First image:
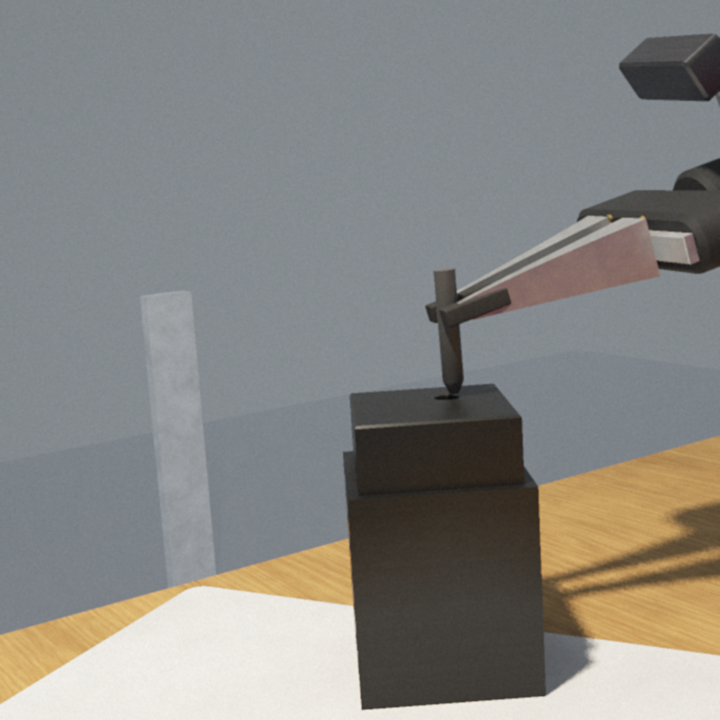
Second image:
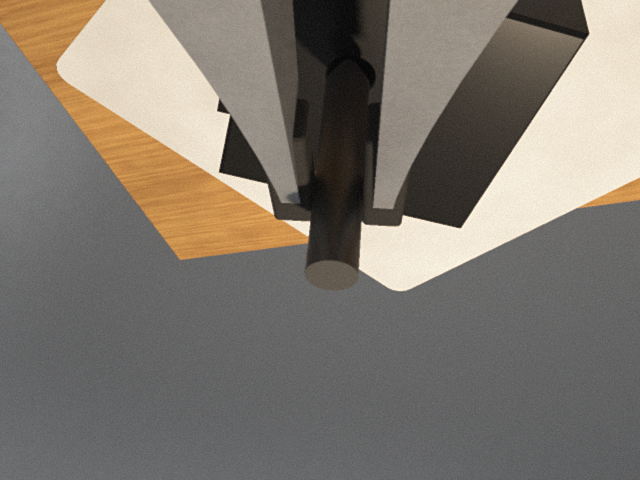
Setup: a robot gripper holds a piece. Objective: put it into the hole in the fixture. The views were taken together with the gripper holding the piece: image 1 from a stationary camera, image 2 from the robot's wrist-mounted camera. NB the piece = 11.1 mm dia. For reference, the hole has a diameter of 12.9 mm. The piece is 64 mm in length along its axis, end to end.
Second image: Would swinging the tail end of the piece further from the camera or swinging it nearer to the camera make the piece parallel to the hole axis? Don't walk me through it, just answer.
nearer

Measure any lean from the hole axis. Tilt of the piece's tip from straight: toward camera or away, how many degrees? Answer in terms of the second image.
Toward, 2°

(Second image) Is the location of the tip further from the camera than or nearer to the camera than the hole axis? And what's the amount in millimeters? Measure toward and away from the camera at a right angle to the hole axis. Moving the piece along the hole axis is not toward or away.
4.3 mm nearer

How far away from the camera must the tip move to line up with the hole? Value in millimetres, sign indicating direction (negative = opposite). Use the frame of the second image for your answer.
4.3

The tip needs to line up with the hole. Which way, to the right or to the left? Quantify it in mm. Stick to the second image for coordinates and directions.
0.7 mm right
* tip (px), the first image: (454, 392)
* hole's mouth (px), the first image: (446, 397)
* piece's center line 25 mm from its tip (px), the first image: (450, 345)
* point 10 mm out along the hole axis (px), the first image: (446, 378)
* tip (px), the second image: (348, 67)
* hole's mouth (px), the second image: (350, 76)
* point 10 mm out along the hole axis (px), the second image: (348, 101)
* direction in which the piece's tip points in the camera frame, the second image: [0.08, -0.81, 0.58]
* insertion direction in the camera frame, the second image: [0.09, -0.78, 0.61]
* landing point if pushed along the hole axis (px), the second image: (349, 63)
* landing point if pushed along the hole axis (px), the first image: (454, 396)
